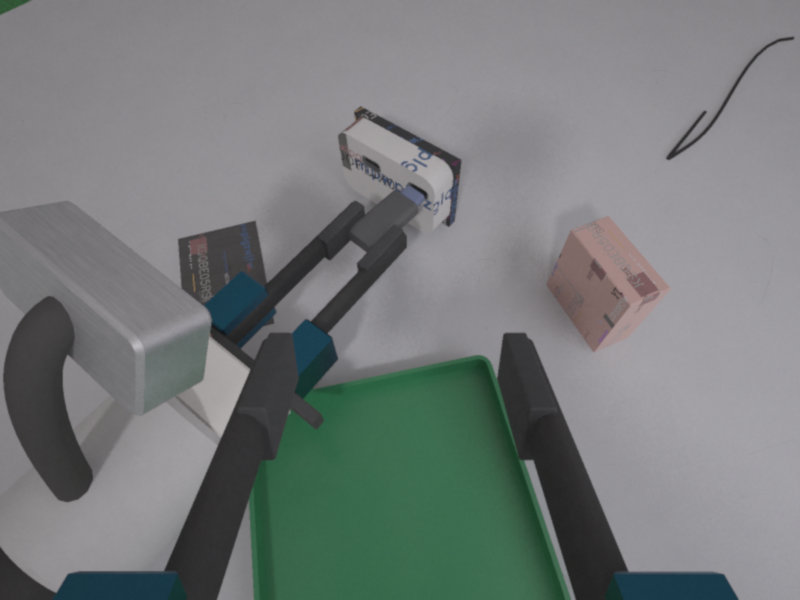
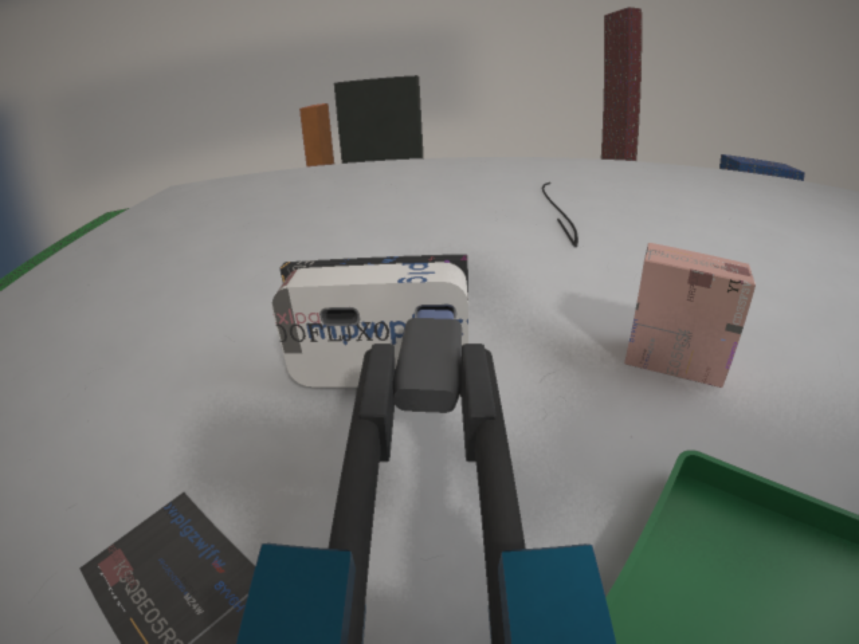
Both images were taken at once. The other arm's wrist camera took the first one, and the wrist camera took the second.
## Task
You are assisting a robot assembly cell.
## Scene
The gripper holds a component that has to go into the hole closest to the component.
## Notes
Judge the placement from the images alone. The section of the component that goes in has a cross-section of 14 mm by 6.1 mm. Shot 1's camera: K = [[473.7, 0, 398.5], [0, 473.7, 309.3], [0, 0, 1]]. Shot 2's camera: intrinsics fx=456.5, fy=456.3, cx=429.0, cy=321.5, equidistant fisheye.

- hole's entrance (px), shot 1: [417, 191]
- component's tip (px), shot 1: [415, 193]
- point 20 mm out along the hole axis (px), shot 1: [397, 211]
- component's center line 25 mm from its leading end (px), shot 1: [388, 217]
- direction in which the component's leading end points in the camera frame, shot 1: [0.66, -0.65, 0.37]
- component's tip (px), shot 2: [435, 316]
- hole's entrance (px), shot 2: [435, 314]
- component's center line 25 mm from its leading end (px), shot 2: [430, 353]
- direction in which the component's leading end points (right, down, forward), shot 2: [0.07, -0.50, 0.86]
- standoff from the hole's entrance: 0.19 cm
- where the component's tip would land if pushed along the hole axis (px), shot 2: [435, 314]
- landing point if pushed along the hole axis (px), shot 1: [417, 191]
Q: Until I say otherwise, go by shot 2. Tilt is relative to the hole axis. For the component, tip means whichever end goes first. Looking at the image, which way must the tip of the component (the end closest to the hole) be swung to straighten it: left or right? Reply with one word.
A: left
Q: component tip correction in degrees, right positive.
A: -2
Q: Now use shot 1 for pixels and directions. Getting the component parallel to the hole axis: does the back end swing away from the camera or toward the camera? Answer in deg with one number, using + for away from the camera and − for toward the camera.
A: 0
